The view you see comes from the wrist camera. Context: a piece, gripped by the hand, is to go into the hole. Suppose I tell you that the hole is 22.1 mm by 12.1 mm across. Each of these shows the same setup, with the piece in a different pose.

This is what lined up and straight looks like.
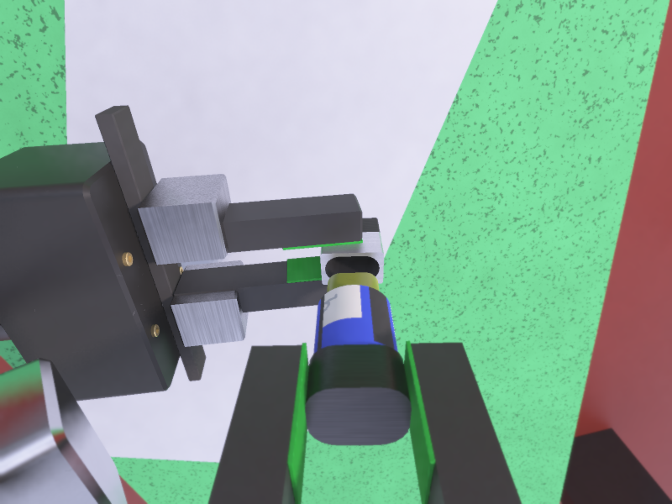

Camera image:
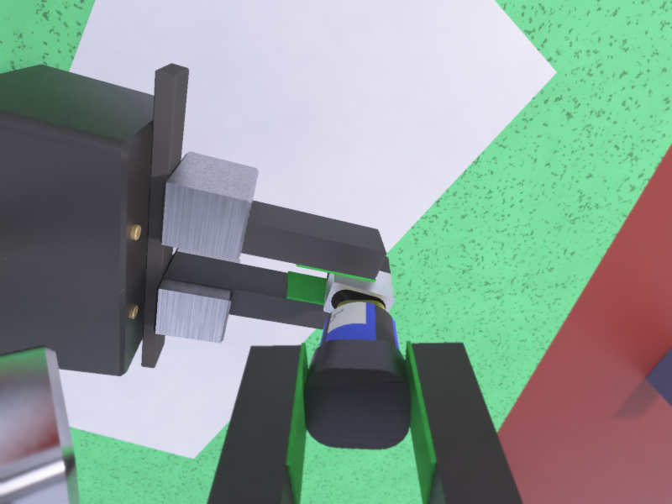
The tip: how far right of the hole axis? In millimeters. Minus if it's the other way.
0.9
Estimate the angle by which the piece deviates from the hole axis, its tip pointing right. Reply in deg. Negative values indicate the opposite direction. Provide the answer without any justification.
2
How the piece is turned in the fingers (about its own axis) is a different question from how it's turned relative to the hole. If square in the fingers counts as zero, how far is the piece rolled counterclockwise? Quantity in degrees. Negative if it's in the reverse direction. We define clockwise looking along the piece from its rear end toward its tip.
-1
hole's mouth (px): (358, 305)
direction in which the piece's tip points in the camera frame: [0.08, -0.27, 0.96]

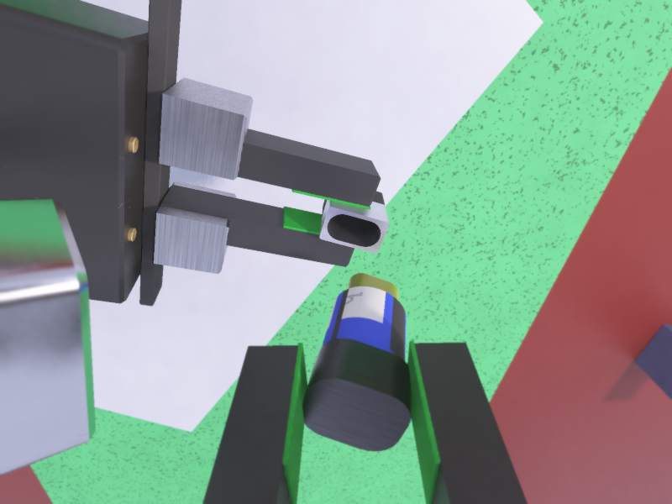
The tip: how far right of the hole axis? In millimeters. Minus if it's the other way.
5.8
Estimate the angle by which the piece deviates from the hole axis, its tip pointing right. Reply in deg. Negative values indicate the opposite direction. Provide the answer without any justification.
9
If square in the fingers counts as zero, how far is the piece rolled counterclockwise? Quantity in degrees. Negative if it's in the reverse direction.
-19
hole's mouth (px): (354, 230)
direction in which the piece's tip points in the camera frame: [0.17, -0.49, 0.86]

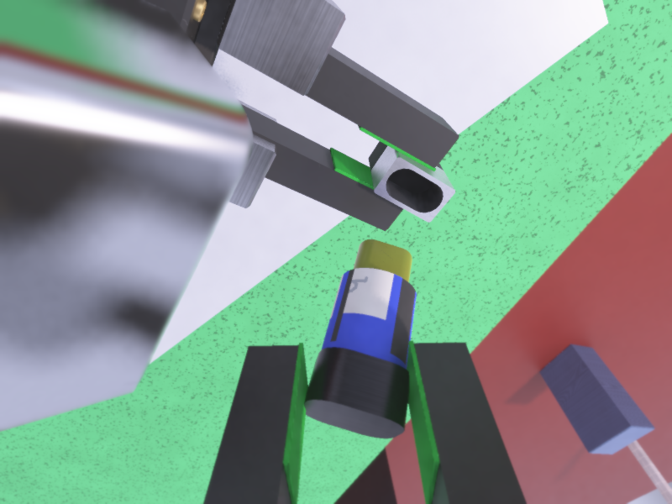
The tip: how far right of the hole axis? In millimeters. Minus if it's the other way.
-15.1
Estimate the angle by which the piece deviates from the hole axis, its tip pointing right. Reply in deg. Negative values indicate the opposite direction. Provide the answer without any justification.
18
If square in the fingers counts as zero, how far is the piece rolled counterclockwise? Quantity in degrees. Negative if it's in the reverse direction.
-13
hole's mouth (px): (414, 191)
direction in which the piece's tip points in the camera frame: [0.24, -0.77, 0.59]

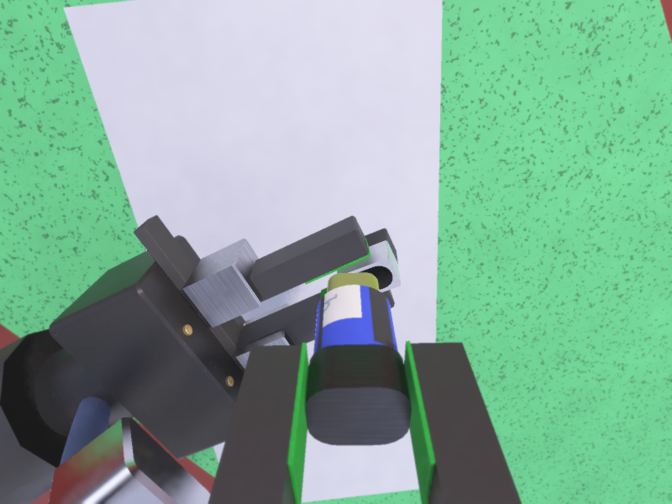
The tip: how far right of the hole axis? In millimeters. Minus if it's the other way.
-6.4
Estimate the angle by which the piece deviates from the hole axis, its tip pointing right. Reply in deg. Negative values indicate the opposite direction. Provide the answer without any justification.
-3
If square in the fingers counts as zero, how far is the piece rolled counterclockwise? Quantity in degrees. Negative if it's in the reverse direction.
0
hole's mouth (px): (368, 281)
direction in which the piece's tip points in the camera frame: [0.01, -0.52, 0.85]

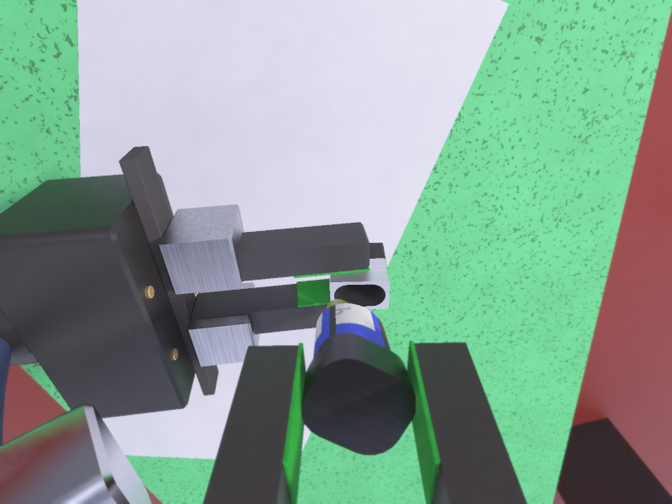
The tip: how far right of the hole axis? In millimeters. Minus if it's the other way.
-4.8
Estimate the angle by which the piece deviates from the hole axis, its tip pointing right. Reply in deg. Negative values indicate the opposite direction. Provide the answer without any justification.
-2
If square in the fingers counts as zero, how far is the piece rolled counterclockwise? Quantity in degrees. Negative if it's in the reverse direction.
-30
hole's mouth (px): (359, 295)
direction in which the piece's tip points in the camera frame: [-0.01, -0.23, 0.97]
